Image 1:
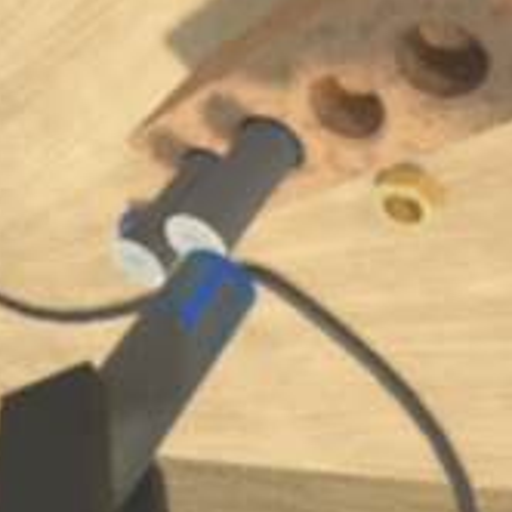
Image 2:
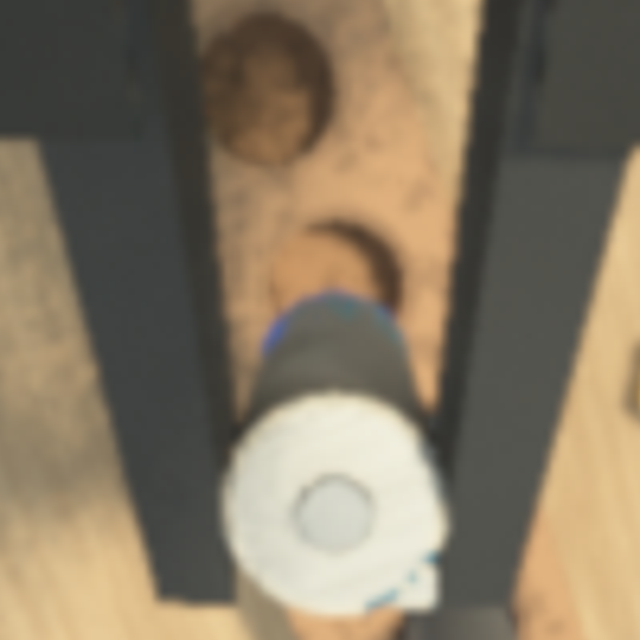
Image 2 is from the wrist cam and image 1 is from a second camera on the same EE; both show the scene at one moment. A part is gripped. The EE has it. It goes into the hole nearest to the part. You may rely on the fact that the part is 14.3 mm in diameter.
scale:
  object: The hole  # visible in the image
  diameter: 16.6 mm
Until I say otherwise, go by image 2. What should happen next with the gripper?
It's lined up and straight, so guide it straight in.
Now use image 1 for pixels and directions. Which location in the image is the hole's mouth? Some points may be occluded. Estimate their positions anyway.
(342, 112)
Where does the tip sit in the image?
(220, 277)
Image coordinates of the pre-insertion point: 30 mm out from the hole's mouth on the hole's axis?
(279, 201)
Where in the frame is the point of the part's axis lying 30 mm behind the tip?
(123, 412)
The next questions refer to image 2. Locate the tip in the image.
(335, 372)
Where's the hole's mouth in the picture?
(337, 292)
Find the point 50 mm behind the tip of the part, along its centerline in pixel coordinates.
(335, 510)
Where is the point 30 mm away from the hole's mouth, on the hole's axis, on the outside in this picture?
(337, 328)
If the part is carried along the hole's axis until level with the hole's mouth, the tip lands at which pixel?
(335, 299)
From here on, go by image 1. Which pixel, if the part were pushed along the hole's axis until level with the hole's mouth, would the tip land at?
(338, 111)
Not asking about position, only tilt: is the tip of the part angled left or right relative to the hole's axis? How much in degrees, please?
0 degrees
